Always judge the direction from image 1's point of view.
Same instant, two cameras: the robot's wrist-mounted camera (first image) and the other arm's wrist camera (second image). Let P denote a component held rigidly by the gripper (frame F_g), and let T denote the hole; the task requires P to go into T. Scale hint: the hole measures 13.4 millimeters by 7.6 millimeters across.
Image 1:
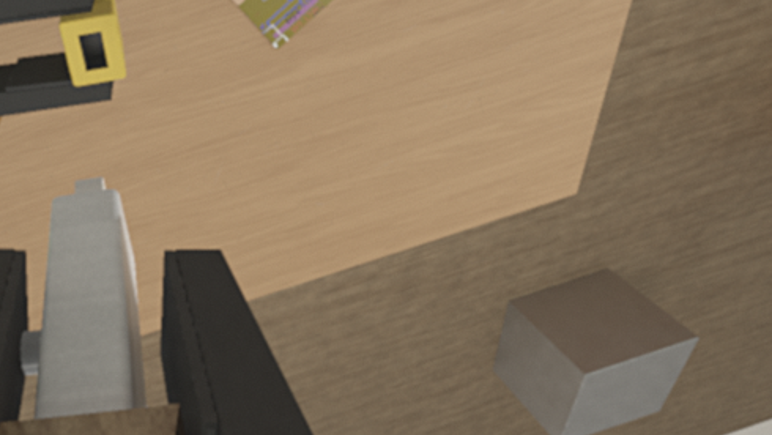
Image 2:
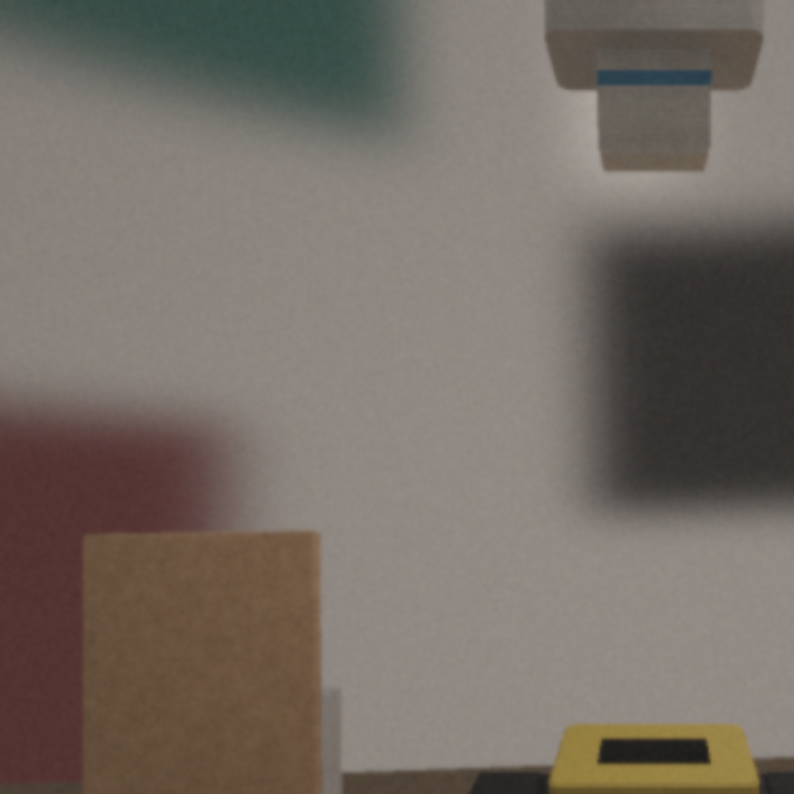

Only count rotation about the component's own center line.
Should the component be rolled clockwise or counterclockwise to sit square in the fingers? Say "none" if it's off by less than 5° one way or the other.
clockwise
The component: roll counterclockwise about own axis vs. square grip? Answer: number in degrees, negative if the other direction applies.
+11.1
